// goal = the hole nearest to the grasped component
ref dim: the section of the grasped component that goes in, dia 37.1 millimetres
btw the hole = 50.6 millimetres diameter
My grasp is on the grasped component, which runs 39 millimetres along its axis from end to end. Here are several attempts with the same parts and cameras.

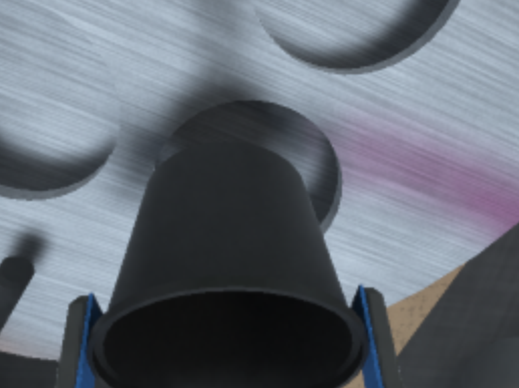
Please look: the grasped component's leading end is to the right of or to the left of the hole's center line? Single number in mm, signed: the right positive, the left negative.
-5
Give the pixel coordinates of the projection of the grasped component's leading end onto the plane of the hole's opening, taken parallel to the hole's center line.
(225,172)
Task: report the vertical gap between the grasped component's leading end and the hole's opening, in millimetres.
17 mm

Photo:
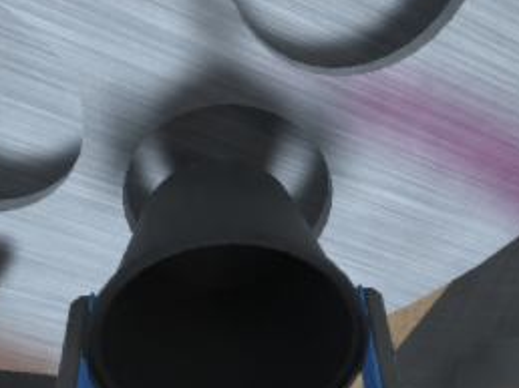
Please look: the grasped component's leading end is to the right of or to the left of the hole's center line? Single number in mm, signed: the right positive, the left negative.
-2
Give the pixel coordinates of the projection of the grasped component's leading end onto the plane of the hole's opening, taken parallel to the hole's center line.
(220,218)
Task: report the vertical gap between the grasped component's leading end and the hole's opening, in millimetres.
5 mm

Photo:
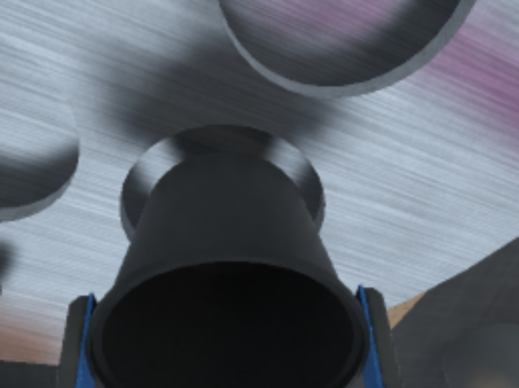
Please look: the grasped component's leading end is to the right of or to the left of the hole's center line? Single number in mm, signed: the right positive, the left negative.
1
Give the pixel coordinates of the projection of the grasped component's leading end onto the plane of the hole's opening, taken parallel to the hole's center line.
(225,205)
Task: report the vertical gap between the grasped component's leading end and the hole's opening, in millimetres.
5 mm

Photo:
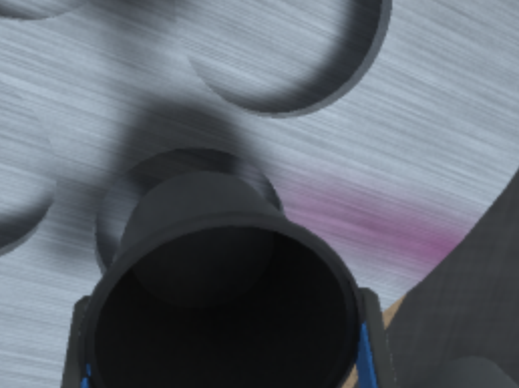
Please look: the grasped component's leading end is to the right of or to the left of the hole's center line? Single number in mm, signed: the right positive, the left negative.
2
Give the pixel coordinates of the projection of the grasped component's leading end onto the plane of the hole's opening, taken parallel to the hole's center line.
(197,225)
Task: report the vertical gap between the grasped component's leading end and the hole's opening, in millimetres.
11 mm

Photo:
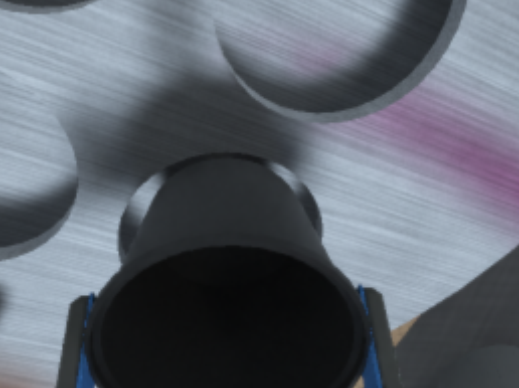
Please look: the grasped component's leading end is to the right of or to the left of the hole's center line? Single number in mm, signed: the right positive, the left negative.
1
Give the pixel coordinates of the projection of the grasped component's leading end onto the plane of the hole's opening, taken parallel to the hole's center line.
(225,224)
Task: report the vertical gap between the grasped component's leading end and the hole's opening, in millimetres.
1 mm

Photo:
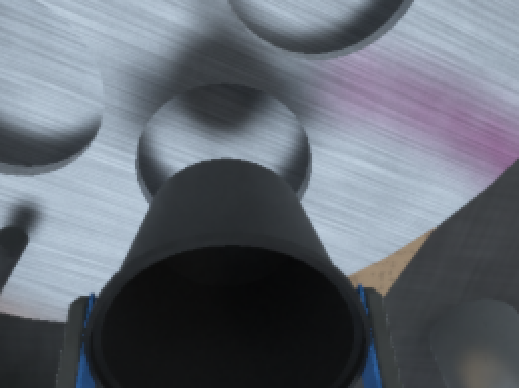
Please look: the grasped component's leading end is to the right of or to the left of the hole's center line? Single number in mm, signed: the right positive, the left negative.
0
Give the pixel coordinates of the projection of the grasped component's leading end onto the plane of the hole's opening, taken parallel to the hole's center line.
(224,169)
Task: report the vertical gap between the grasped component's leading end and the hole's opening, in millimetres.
30 mm

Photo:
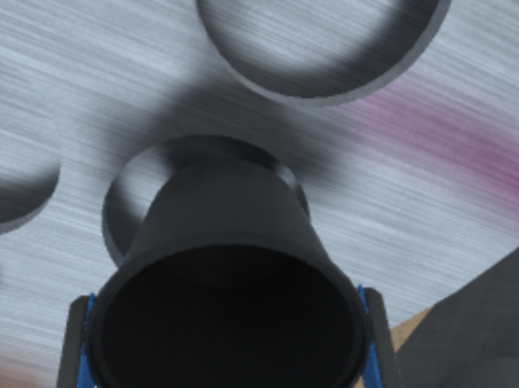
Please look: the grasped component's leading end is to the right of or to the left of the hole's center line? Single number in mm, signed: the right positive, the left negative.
5
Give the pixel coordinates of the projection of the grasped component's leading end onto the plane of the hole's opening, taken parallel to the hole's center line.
(225,224)
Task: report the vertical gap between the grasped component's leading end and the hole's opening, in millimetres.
2 mm

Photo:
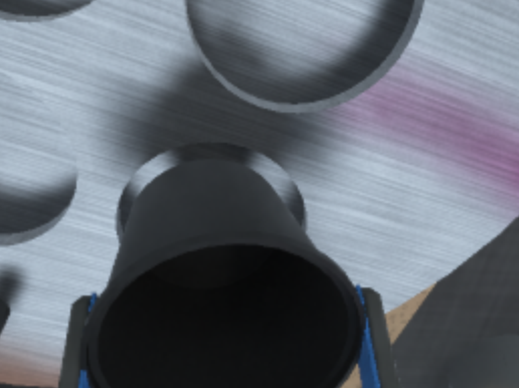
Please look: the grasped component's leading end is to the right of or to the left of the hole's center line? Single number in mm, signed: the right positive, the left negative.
-1
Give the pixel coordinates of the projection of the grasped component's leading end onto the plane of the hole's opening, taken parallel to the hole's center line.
(208,202)
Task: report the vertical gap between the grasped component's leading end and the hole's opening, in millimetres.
12 mm
